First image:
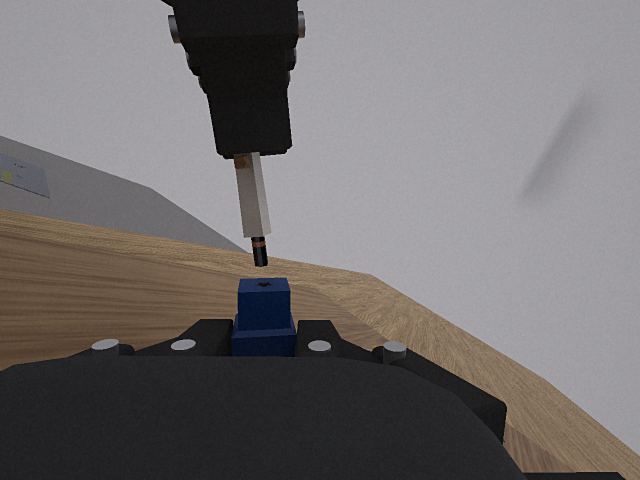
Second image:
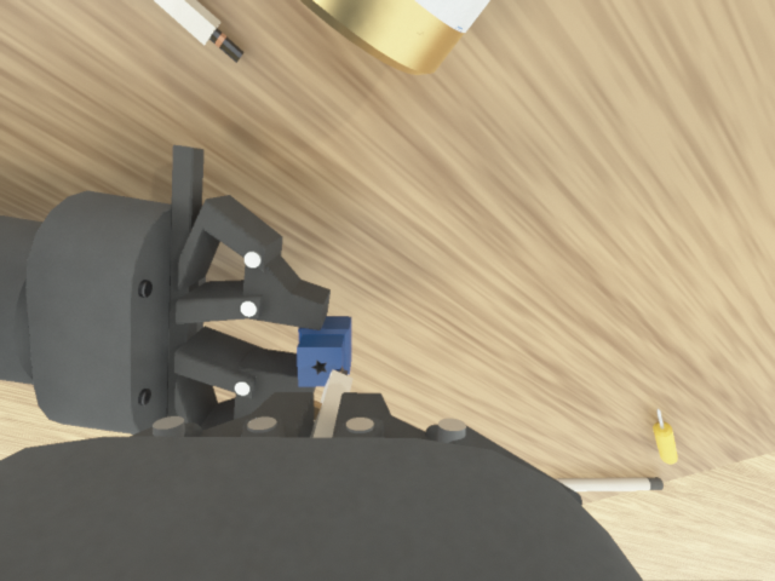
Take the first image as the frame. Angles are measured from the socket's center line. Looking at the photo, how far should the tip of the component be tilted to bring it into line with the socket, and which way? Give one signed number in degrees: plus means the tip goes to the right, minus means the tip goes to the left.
-7°
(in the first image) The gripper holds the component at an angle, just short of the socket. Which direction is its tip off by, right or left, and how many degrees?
Right, 7 degrees
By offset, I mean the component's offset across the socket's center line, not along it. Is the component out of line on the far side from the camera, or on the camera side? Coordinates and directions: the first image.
On the far side from the camera, 7 mm.
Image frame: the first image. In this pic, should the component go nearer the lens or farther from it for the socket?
Nearer
